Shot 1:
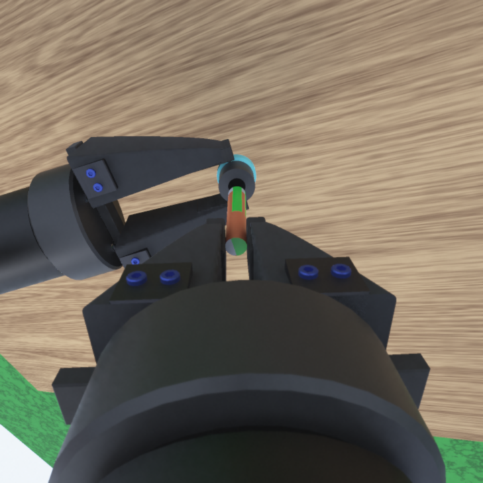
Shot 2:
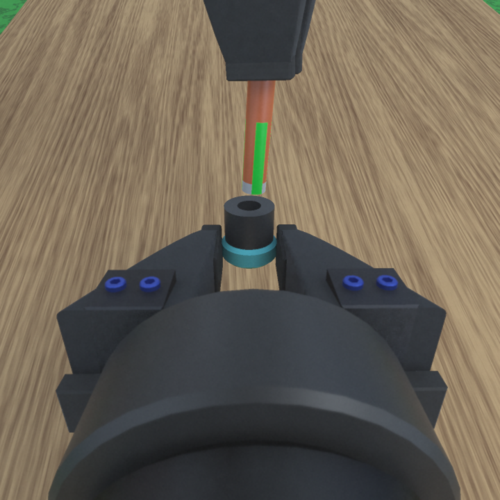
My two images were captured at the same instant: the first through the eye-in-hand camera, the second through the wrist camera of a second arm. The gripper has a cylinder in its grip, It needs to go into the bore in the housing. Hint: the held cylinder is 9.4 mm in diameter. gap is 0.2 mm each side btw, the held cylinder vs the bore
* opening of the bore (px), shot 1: [236, 186]
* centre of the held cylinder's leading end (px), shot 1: [237, 194]
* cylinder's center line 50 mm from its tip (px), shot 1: [236, 246]
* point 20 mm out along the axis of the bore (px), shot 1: [237, 200]
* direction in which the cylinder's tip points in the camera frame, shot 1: [0.00, -0.55, 0.83]
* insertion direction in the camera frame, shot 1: [-0.02, -0.49, 0.87]
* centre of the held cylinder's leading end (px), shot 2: [253, 189]
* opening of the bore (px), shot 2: [249, 205]
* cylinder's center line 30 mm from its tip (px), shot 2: [259, 110]
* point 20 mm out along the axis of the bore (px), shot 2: [249, 157]
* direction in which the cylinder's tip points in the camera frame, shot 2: [-0.06, 0.83, 0.55]
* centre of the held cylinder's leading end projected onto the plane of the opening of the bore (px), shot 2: [253, 206]
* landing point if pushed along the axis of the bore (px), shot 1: [236, 189]
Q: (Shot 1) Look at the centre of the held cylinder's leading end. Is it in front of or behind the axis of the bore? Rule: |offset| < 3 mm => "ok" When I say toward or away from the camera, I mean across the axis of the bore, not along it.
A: ok
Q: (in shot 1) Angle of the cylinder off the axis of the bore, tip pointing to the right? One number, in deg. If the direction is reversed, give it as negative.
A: +1
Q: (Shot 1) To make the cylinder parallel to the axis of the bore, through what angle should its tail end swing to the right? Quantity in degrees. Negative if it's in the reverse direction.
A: +1
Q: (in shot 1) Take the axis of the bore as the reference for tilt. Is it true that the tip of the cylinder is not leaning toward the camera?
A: No
